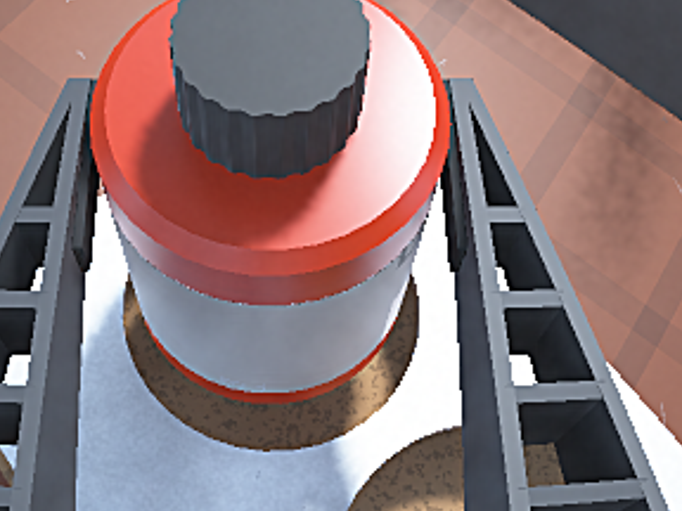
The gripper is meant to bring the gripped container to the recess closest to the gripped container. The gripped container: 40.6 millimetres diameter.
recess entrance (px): (272, 306)
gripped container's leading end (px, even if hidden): (269, 282)
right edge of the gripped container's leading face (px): (387, 294)
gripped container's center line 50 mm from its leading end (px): (270, 101)
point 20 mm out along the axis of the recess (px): (279, 251)
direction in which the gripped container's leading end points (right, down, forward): [0.00, 0.54, 0.84]
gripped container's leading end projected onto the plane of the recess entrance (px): (269, 287)
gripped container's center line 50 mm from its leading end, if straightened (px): (291, 101)
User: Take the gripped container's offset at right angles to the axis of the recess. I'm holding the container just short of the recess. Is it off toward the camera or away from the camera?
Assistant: It's off away from the camera.
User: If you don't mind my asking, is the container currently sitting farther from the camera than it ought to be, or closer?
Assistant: farther
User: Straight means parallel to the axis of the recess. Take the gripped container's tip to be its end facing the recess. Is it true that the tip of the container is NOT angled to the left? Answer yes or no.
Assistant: yes
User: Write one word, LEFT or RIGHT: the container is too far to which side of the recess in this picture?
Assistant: LEFT
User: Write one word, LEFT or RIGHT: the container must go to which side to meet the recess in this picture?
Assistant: RIGHT
